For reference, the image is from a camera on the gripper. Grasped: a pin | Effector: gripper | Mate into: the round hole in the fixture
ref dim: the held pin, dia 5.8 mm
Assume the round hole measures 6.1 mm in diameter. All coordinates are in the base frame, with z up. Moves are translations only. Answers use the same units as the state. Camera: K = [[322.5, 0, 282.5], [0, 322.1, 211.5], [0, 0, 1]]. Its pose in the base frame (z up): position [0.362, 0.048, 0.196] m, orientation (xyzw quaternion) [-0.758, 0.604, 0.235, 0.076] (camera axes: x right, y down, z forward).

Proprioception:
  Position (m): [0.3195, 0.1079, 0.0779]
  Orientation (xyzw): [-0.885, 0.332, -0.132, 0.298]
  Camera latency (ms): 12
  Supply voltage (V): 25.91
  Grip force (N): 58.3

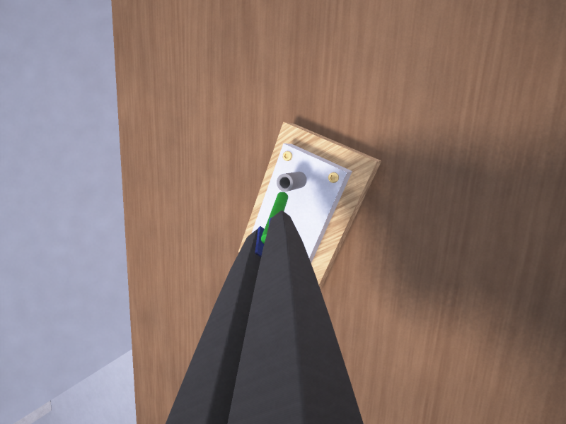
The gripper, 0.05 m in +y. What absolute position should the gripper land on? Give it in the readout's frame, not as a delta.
[0.3195, 0.1579, 0.0779]
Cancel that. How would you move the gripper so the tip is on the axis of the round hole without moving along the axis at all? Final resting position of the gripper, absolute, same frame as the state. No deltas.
[0.3249, 0.1119, 0.0779]
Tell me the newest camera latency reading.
12 ms
